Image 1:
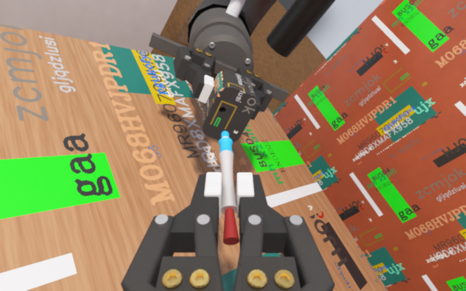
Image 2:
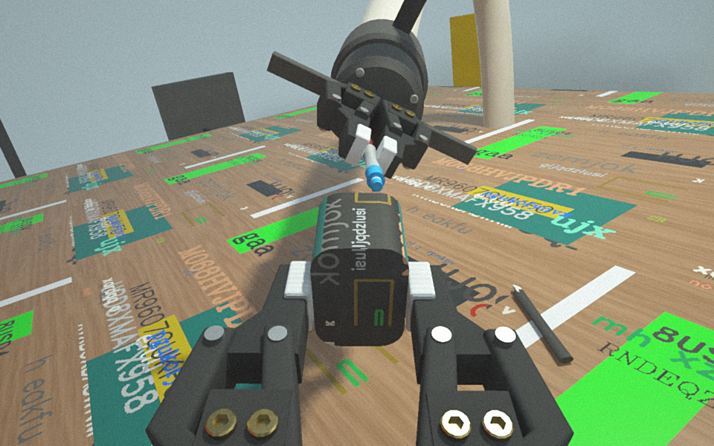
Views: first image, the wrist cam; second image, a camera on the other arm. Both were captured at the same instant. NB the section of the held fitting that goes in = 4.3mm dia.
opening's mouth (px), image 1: [222, 110]
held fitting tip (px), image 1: [225, 133]
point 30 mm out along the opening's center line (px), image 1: [225, 135]
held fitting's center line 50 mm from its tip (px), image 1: [229, 212]
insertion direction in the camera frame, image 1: [-0.08, -0.57, 0.82]
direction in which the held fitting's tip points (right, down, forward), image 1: [-0.06, -0.71, 0.70]
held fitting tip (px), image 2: [377, 186]
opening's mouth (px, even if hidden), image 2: [378, 235]
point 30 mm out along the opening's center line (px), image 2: [375, 189]
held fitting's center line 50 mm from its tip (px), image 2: [368, 150]
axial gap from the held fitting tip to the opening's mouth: 30.3 mm
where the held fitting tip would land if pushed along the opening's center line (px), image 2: [380, 232]
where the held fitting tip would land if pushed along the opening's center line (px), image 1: [222, 108]
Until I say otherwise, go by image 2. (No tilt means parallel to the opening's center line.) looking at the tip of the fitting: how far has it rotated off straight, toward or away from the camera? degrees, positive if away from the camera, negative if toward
-9°
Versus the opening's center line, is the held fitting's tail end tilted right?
no
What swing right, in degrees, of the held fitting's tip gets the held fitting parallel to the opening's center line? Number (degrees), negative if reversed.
-4
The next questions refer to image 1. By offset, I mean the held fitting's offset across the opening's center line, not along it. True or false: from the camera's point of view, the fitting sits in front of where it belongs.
True
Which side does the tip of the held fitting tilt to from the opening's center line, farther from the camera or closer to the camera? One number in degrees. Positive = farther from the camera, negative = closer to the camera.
-10
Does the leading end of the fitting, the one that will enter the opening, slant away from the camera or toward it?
toward
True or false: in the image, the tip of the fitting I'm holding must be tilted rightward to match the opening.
False
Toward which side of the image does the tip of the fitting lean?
Right
